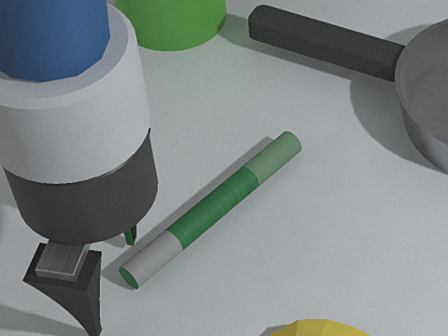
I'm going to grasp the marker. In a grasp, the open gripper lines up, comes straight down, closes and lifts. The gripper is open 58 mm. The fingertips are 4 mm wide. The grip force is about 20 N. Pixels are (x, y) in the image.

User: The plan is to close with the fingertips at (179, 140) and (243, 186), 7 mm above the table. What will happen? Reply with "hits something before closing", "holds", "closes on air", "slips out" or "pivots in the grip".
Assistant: hits something before closing
